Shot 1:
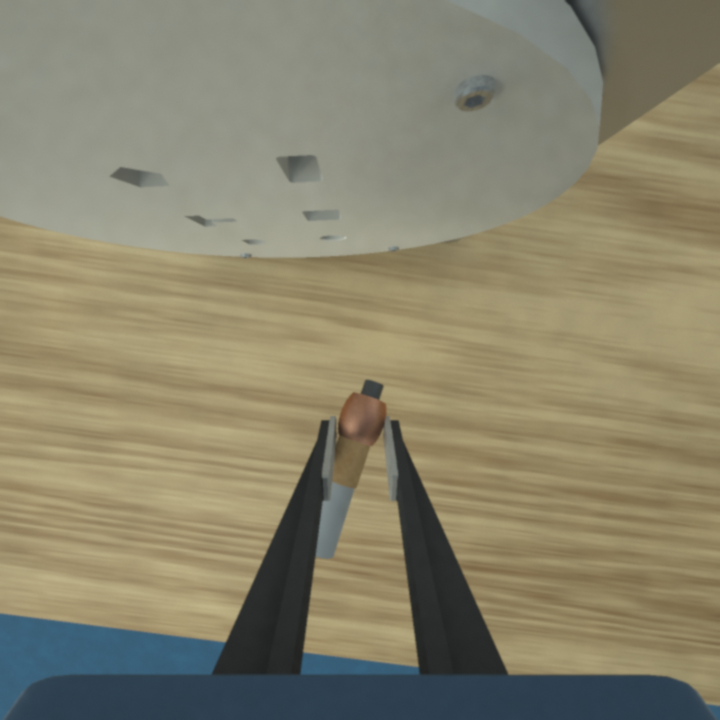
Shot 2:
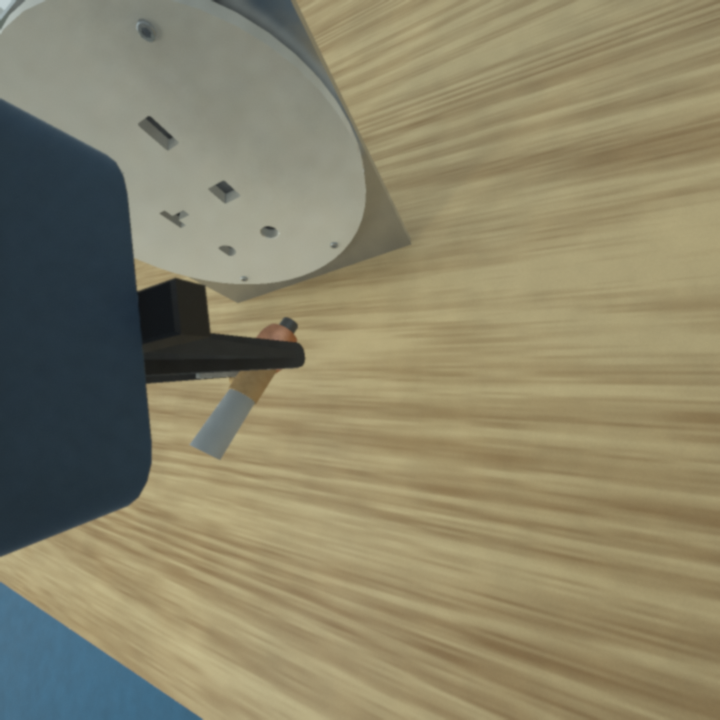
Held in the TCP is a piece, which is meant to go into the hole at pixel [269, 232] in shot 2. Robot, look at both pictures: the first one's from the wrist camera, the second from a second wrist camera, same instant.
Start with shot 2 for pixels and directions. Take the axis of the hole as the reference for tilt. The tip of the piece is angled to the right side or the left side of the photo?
It is angled to the right side.

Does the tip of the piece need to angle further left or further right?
Further left

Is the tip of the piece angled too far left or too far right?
Too far right

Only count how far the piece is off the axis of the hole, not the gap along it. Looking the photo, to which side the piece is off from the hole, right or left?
Right

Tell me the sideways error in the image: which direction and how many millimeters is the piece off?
Right, 11 mm

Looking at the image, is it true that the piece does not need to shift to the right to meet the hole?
Yes

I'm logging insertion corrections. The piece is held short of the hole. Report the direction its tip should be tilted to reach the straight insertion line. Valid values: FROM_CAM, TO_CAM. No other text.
TO_CAM

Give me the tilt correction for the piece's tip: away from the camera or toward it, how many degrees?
Toward the camera, 2.8°

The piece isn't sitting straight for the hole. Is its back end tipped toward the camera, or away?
Toward

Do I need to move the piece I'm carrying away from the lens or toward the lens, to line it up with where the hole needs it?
I need to move it away from the lens.
